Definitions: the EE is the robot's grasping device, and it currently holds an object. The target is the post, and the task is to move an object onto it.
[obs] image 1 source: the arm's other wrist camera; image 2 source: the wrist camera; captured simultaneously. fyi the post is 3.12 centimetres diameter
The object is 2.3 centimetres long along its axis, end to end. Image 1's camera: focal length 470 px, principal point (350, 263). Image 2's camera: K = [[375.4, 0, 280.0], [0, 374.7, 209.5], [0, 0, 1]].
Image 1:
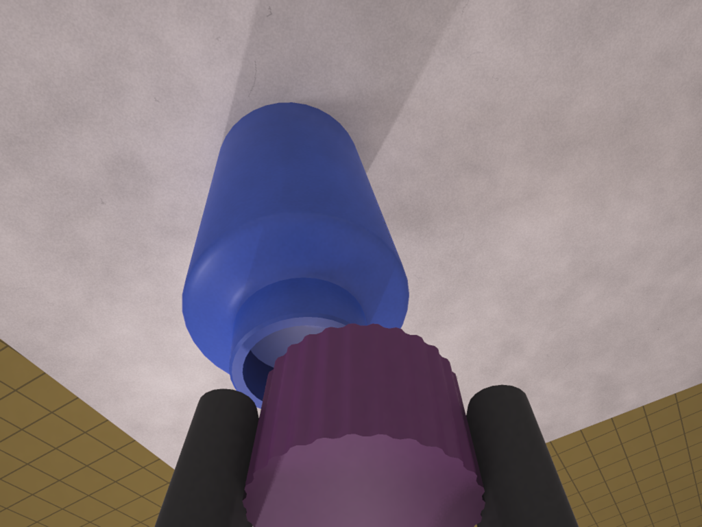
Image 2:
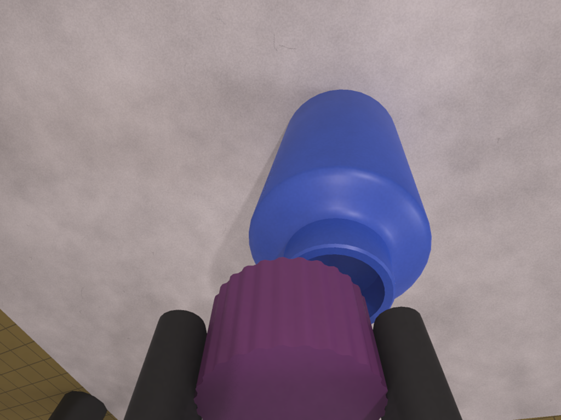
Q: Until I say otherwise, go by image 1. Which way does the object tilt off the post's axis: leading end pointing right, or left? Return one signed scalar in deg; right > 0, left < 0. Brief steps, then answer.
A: Leading end at (361, 397)
20 mm back along its center line: (363, 492)
If it were straight, that would be at (380, 492)
The difference has a component of 16.5 px left
At about 6.06 px/mm, that's 16.5 / 6.06 = 2.7 mm
Its rear end leans asin(2.7 / 20) = 8° that way, so its leading end points right
Answer: +8

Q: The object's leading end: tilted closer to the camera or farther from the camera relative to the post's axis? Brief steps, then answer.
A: If it were straight, the object would be seen about 51° from end-on
It's seen about 49° from end-on
Its rear end leans 51 - 49 = 2° closer to the camera, so its leading end points farther from the camera
Answer: farther

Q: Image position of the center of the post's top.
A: (303, 370)

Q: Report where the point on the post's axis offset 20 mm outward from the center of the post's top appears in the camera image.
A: (309, 453)

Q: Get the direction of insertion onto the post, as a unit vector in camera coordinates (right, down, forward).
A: [-0.13, -0.56, 0.82]

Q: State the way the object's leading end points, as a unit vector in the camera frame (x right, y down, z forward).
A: [0.01, -0.54, 0.84]

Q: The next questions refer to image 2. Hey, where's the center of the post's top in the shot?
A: (335, 292)

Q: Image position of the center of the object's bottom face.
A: (289, 315)

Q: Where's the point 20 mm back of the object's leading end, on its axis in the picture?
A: (290, 391)

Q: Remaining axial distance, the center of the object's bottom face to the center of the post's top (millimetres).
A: 9.3 mm

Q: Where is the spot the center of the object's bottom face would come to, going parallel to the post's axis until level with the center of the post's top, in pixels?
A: (293, 290)

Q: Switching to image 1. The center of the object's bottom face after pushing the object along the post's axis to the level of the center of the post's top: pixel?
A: (355, 363)

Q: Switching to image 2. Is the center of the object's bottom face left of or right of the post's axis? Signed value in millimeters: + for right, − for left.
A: -11.2
